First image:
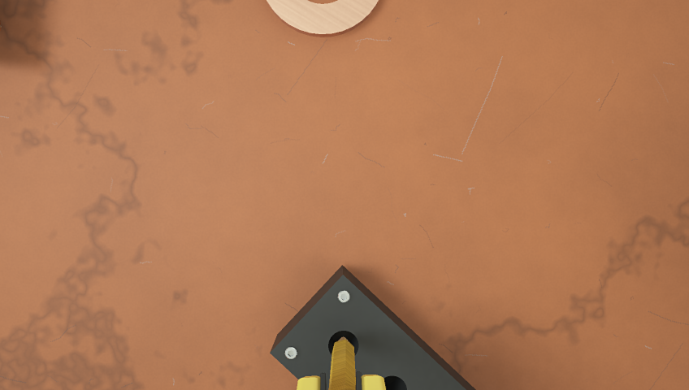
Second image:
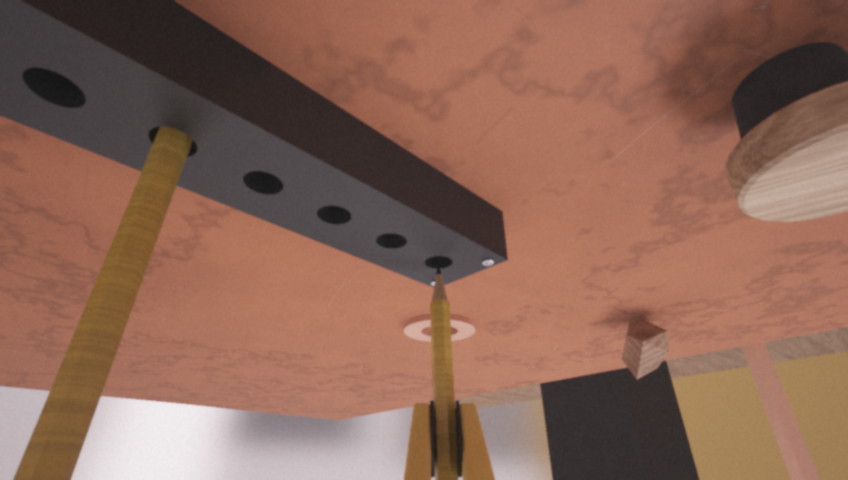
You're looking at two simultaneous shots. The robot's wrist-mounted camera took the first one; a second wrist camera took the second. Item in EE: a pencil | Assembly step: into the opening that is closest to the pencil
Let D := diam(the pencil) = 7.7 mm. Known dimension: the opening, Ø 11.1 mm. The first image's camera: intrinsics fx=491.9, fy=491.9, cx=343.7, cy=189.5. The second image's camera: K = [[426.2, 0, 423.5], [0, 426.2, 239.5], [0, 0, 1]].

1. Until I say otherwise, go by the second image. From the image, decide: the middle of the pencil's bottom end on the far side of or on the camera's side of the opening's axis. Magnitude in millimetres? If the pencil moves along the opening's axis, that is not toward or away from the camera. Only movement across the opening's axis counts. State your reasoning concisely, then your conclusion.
The second image: leading end at [438, 266], opening at [438, 262]
The first image: leading end at [343, 337], opening at [343, 345]
Let g be the gap along the axis, d the offset away from the second image's camera, and s the offset to the right in the second image
s ≈ -0.1 mm
In the second image it looks 1.6 mm out along the axis: 0.89 g + 0.45 d = 1.6
In the first image it looks -3.0 mm out along the axis: 0.31 g - 0.95 d + 0.02 s = -3.0
Solving: g = 0.2 mm, d = 3.2 mm
Final answer: far side, 3.2 mm
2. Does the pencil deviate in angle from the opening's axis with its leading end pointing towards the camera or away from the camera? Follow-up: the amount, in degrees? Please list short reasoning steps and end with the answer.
If it were straight, the pencil would be seen about 64° from end-on
It's seen about 65° from end-on
Its back end leans 65 - 64 = 1° away from the camera, so its leading end points towards the camera
Final answer: towards, 1 deg
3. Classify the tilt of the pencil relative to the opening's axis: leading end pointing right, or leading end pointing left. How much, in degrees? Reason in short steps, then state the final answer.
Leading end at [438, 266]
50 mm back along its center line: [443, 399]
If it were straight, that would be at [440, 399]
The difference has a component of 2.7 px right
At about 2.95 px/mm, that's 2.7 / 2.95 = 0.9 mm
Its back end leans asin(0.9 / 50) = 1° that way, so its leading end points left
Final answer: left, 1 deg
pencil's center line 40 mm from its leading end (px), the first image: [342, 378]
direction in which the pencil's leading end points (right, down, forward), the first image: [0.00, 0.01, 1.00]
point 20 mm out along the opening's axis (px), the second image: [439, 311]
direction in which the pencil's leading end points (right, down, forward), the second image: [-0.02, -0.88, 0.48]
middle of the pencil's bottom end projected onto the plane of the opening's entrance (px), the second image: [438, 266]
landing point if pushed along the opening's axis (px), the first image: [343, 336]
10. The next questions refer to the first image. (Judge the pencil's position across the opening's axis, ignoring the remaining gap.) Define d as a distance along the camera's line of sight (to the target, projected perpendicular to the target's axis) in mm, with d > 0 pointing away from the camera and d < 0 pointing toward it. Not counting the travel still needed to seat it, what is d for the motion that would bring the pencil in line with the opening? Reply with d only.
3.2
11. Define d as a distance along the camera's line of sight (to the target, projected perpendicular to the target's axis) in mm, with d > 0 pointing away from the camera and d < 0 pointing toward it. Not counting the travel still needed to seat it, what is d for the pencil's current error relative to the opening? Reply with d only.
-3.2
